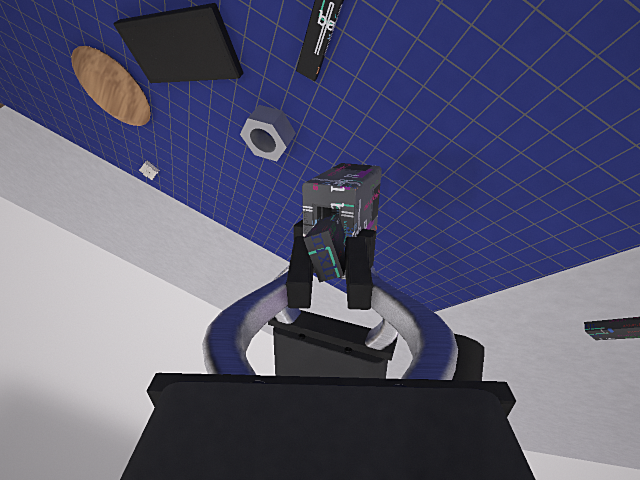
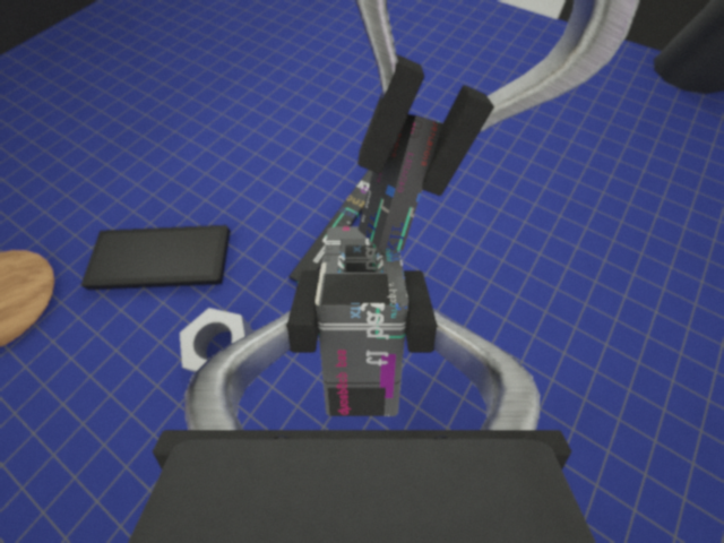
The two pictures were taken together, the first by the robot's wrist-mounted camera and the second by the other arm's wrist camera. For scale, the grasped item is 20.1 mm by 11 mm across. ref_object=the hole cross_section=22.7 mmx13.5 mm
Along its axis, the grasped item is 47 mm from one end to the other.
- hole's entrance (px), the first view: [326, 227]
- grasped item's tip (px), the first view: [334, 233]
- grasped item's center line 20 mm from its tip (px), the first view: [330, 242]
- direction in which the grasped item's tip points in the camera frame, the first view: [0.14, -0.22, 0.96]
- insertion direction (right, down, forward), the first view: [0.39, -0.38, 0.84]
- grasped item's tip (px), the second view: [379, 239]
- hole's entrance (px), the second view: [360, 254]
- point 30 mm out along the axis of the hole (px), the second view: [360, 183]
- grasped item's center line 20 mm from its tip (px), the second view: [393, 191]
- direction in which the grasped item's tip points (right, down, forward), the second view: [-0.24, 0.90, 0.37]
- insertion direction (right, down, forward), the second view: [0.00, 0.83, 0.56]
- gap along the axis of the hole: 6.8 mm
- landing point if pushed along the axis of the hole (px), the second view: [379, 254]
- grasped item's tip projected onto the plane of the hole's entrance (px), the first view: [338, 229]
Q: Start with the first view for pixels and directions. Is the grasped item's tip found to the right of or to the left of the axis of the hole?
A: right
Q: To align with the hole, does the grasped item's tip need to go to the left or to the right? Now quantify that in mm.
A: 7.6 mm left
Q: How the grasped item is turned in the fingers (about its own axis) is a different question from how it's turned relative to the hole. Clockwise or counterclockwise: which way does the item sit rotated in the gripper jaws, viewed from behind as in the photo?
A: Counterclockwise
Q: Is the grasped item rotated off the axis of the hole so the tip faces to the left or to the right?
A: left
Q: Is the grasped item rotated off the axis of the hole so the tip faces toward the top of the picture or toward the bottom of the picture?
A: down
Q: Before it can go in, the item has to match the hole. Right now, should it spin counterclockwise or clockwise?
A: clockwise
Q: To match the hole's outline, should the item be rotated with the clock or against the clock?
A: with
